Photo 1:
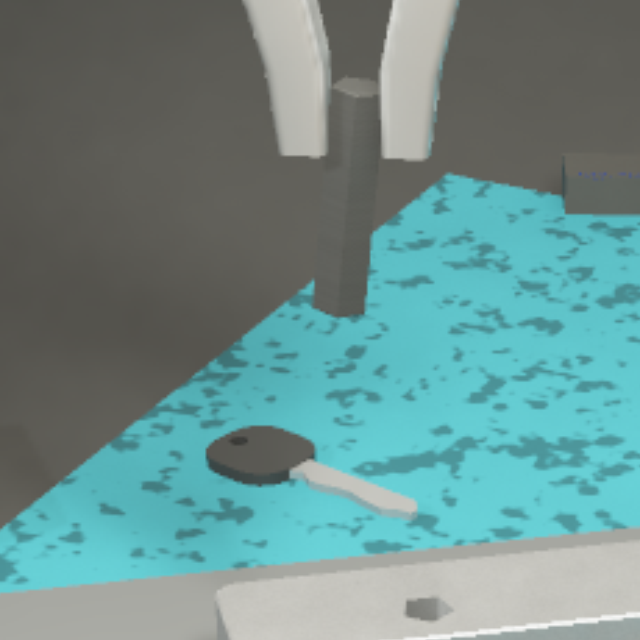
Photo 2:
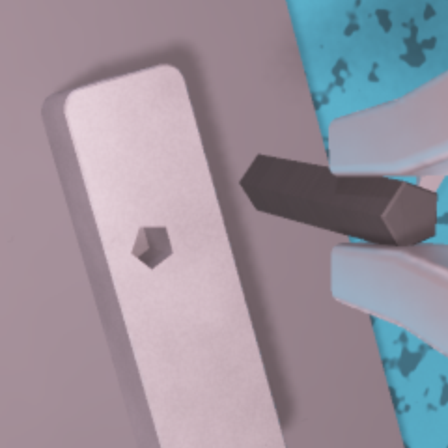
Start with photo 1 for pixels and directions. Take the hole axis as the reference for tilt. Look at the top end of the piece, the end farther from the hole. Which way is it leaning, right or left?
Right
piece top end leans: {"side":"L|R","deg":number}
{"side":"R","deg":5}
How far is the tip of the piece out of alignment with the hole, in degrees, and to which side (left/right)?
5 degrees, left
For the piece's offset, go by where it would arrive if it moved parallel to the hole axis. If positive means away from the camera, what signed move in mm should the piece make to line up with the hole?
+3 mm
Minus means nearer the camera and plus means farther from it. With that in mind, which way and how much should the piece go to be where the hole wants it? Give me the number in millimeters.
+3 mm
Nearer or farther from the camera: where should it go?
farther
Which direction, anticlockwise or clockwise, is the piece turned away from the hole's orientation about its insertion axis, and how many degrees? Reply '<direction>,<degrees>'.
clockwise,16
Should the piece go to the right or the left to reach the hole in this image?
The right
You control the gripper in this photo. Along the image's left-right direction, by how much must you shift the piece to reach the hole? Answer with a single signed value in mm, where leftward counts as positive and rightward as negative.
-16 mm
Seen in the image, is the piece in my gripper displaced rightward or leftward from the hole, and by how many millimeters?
Leftward, 16 mm
